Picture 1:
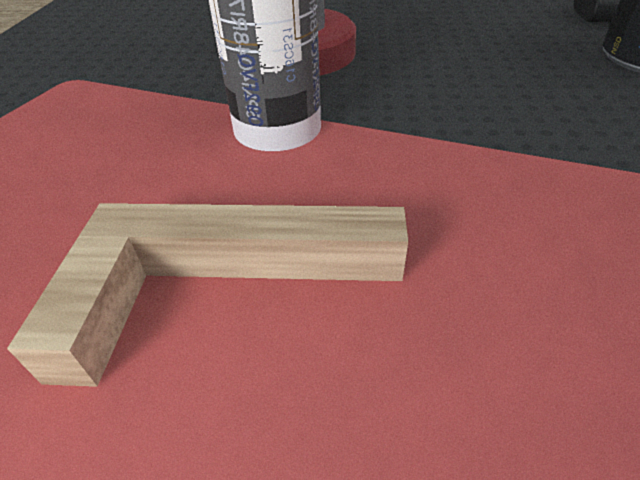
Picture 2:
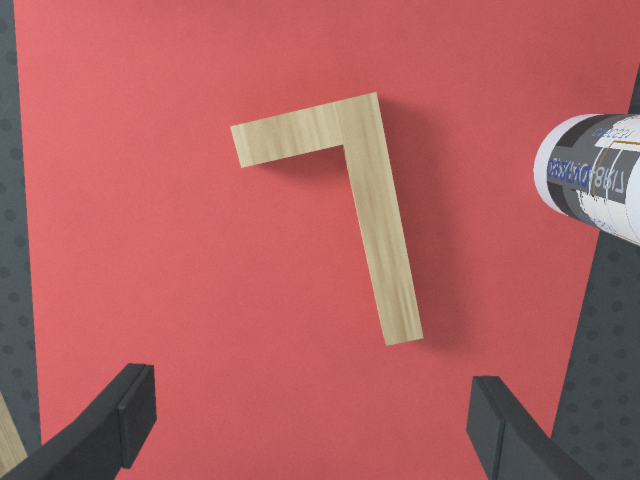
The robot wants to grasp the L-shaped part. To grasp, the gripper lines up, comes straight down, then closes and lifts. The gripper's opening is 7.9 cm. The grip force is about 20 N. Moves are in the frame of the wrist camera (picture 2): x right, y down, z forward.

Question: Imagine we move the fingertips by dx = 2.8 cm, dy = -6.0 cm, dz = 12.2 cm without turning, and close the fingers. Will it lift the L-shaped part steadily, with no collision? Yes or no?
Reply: Yes
